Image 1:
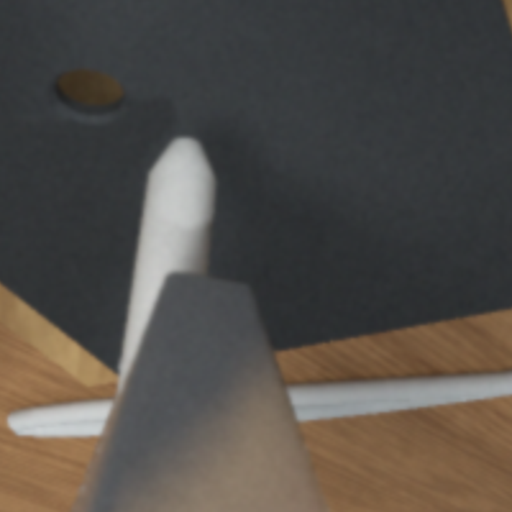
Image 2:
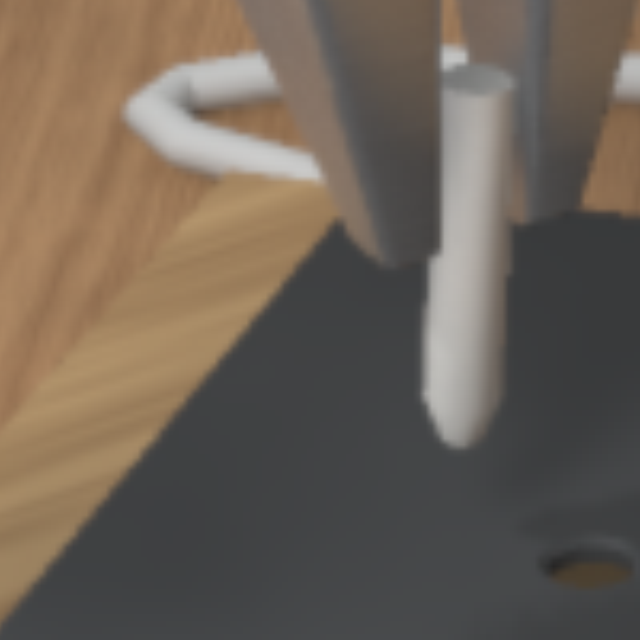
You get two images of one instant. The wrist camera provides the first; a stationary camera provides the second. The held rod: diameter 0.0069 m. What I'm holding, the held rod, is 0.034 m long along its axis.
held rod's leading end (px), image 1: (186, 147)
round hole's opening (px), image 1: (88, 97)
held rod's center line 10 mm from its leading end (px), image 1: (176, 231)
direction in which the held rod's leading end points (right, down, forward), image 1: [0.05, -0.83, 0.55]
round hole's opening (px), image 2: (590, 561)
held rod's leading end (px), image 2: (461, 438)
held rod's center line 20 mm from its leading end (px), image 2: (469, 231)
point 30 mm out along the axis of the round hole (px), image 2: (578, 258)
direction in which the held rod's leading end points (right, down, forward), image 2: [-0.04, 0.86, 0.50]
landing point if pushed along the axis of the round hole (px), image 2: (466, 533)
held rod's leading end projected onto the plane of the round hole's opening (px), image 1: (193, 79)

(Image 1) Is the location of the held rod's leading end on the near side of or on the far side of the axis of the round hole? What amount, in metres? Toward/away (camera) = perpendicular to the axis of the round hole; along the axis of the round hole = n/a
near side, 0.0058 m

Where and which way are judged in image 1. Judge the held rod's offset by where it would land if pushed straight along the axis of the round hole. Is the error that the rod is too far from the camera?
No

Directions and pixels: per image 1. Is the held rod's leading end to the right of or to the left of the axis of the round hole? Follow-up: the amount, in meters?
right, 0.0112 m

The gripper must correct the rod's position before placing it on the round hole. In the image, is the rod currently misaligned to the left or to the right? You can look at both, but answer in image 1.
To the right

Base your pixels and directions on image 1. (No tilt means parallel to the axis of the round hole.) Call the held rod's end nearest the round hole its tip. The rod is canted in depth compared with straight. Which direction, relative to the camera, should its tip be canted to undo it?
Away from the camera

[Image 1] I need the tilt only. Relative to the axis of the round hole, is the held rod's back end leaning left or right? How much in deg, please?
left, 1°

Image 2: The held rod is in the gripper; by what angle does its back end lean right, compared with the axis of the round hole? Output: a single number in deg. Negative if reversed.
5
